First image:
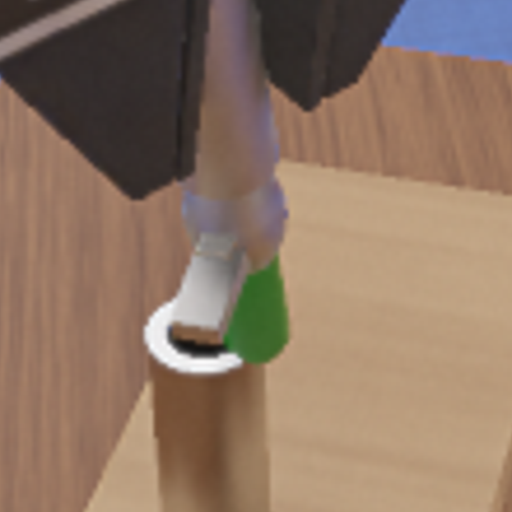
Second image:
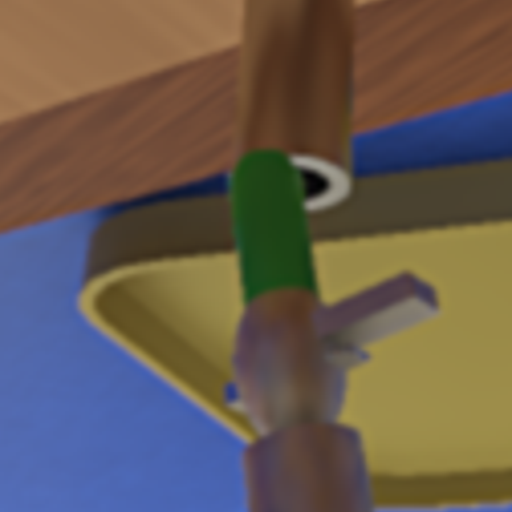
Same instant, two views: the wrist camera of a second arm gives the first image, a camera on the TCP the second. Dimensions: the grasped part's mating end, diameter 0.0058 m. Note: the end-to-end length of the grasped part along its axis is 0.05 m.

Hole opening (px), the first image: (205, 332)
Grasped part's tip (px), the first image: (259, 344)
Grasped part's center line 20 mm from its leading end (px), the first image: (231, 191)
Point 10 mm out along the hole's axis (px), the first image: (200, 243)
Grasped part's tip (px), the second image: (262, 162)
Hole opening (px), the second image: (289, 184)
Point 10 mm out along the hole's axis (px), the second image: (283, 295)
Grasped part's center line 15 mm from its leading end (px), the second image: (286, 331)
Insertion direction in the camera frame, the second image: [0.00, -0.83, 0.56]
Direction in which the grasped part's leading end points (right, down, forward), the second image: [-0.18, -0.77, 0.61]
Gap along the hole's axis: 1 mm
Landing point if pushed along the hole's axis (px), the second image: (263, 156)
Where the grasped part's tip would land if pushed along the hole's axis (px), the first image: (259, 349)
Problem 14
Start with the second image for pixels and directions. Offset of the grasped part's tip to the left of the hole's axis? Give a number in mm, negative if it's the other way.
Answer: +2
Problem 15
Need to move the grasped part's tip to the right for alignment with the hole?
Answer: Yes
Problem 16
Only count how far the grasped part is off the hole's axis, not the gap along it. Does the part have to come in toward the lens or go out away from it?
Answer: out
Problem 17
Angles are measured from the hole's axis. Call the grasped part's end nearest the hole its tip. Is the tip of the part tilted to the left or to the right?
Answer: The tip is tilted to the left.
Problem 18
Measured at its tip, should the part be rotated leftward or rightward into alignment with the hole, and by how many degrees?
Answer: Rightward, 10°
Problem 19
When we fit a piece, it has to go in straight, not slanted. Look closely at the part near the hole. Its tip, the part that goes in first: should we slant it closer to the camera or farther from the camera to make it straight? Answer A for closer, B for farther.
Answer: A
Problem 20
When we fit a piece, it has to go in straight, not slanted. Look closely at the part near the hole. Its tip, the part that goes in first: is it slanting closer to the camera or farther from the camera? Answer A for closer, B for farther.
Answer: B
